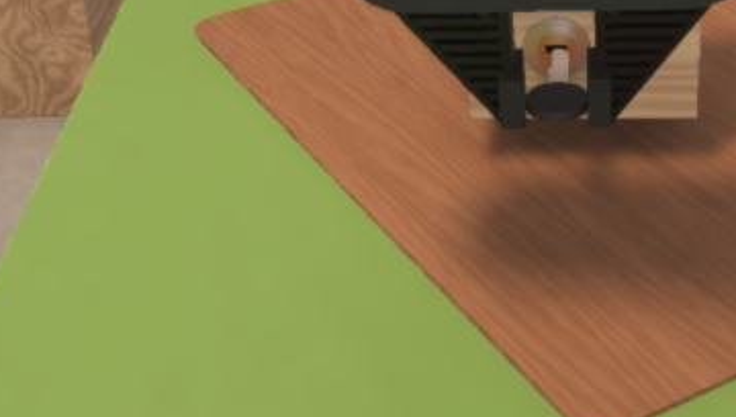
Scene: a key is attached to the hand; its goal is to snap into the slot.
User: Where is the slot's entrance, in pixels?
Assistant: [556, 49]

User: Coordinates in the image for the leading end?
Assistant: [558, 51]

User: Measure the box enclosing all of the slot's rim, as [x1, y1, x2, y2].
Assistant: [545, 45, 567, 53]

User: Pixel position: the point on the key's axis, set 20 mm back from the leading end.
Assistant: [557, 81]

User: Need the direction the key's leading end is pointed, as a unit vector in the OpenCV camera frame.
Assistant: [0.02, -0.44, 0.90]

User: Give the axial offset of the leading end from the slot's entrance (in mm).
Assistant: 2.2 mm

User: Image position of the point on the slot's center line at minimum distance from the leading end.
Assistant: [556, 52]

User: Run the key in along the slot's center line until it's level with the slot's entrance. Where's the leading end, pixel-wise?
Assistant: [558, 48]
